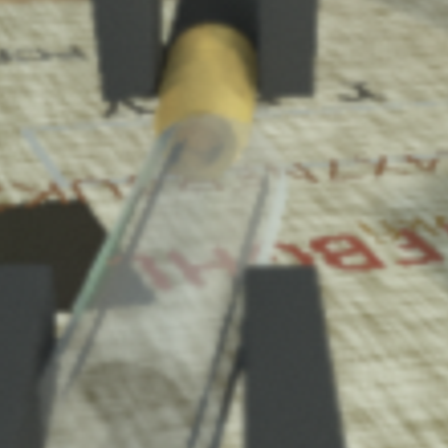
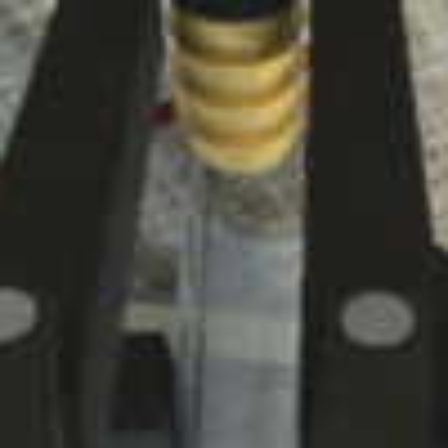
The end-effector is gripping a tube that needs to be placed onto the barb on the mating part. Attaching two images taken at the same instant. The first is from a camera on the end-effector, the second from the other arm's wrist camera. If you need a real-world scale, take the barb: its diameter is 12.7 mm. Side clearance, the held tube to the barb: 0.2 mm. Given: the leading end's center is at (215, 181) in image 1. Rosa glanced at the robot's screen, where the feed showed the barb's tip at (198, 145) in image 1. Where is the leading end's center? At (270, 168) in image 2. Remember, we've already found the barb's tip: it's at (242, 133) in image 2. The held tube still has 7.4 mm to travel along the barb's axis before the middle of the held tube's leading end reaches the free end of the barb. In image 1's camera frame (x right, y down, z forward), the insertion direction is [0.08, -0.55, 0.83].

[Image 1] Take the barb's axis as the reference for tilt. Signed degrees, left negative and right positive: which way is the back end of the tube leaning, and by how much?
-5°
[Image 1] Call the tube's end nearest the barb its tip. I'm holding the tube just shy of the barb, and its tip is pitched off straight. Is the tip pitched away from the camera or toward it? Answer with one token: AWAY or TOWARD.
AWAY
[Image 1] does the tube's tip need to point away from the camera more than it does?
no
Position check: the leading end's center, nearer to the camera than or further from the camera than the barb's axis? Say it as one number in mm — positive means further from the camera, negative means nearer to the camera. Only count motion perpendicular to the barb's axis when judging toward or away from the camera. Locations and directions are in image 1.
1
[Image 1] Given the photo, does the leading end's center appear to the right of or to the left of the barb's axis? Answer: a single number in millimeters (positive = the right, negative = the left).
3
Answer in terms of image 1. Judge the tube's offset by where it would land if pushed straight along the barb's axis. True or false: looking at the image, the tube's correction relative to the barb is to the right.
False
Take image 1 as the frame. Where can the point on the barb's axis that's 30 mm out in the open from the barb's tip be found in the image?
(174, 270)
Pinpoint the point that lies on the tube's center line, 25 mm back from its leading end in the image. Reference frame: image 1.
(178, 282)
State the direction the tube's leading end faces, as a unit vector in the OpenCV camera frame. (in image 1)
[0.16, -0.51, 0.84]
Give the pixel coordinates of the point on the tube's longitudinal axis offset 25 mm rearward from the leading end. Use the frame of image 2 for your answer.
(256, 307)
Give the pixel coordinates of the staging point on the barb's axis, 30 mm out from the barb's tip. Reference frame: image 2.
(250, 297)
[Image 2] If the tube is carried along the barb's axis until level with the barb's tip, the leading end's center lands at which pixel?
(269, 124)
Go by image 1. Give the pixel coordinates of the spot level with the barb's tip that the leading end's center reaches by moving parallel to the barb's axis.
(219, 153)
